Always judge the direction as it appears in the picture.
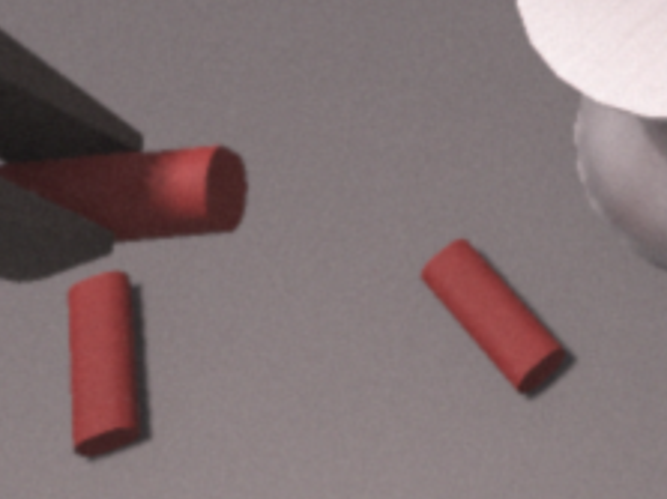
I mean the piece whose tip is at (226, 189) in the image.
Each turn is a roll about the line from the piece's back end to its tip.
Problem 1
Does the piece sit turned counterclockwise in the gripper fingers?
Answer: yes
